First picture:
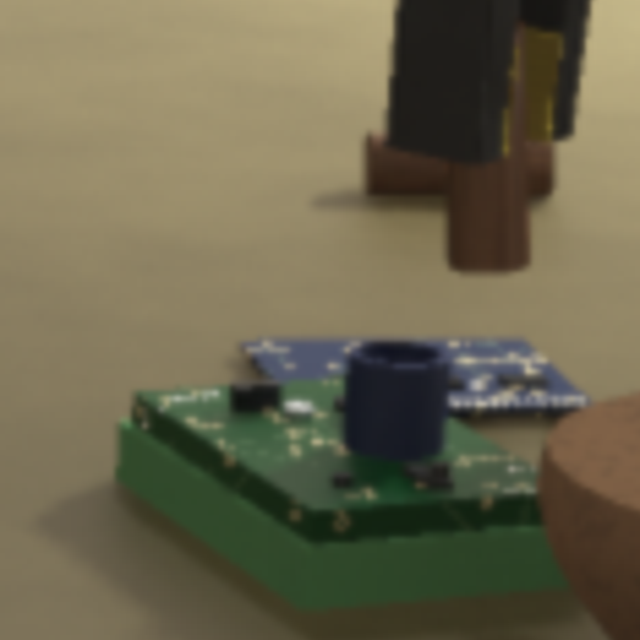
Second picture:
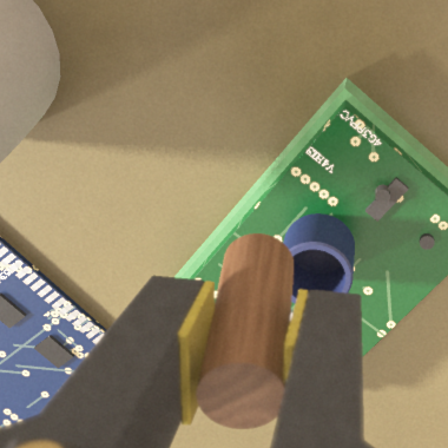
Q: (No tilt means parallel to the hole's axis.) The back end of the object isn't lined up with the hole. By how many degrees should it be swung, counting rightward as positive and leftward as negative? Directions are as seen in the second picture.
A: -5°
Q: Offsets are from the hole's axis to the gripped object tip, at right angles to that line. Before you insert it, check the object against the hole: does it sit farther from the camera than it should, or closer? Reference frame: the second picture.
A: Closer
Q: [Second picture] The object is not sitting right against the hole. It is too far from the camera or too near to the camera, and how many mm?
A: Too near to the camera, by 7 mm.
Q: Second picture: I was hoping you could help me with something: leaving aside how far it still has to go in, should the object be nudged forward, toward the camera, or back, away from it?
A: back
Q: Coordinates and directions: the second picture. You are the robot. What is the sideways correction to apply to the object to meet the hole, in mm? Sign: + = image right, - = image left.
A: +10 mm
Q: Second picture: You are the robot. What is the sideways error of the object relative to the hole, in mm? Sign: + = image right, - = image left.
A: -10 mm
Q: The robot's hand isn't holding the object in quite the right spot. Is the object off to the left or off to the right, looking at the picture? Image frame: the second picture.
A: It's off to the left.
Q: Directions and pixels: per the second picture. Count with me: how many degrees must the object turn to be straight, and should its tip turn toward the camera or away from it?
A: 3 degrees, away from the camera.
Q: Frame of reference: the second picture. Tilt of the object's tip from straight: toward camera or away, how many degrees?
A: Toward, 3°
